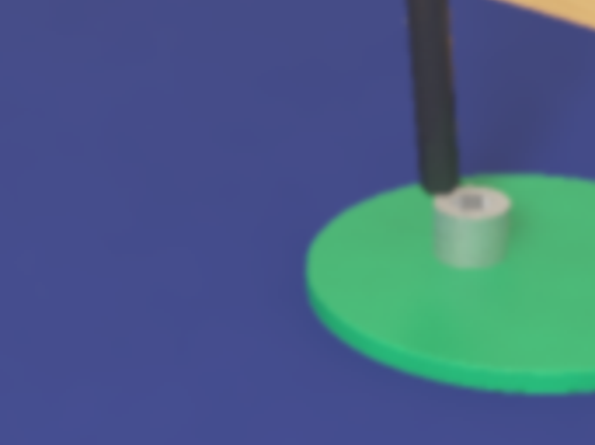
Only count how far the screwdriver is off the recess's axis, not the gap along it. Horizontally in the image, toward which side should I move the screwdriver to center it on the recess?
The right.
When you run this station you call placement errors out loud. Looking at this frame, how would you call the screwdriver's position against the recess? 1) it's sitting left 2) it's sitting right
1
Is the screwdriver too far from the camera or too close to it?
Too close to the camera, by 2 mm.
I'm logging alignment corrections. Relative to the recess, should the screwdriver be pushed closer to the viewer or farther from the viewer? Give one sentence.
It should be pushed farther from the viewer.
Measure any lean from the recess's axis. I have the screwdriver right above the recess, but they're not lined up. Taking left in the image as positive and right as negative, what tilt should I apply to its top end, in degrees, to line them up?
-5°
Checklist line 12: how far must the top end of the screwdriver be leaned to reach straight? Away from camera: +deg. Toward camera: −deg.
4°
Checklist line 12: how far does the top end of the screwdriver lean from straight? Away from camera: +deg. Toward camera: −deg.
-4°
